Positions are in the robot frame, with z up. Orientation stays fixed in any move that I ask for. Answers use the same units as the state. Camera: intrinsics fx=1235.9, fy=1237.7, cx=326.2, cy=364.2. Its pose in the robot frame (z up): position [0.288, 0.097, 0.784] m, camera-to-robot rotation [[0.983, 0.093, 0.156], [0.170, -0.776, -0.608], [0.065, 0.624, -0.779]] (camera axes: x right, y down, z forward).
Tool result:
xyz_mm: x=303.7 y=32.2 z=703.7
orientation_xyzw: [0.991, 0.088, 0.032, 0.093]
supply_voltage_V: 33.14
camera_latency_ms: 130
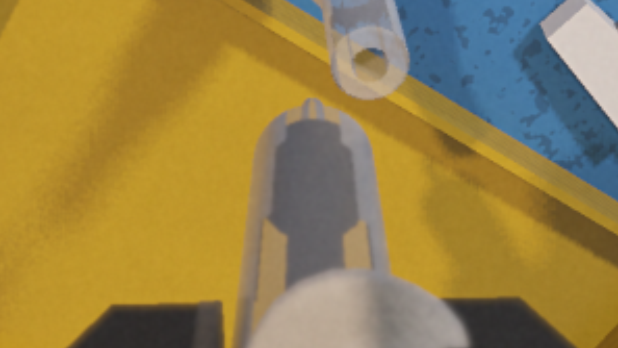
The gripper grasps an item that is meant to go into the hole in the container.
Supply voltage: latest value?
33.14 V
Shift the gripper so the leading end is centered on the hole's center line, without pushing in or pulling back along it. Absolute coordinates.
x=310.8 y=39.8 z=703.7
